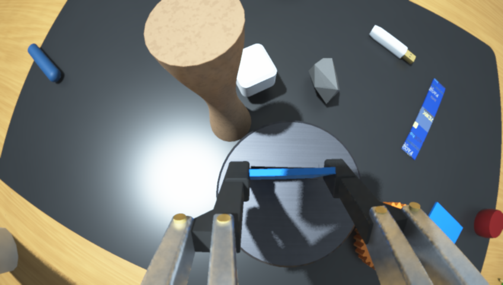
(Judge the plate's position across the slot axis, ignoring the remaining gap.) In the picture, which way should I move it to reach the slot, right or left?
right
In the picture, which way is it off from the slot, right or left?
left
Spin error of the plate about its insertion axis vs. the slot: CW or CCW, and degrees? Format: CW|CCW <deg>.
CCW 2.8
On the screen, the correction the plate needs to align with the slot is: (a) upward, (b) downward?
(a) upward
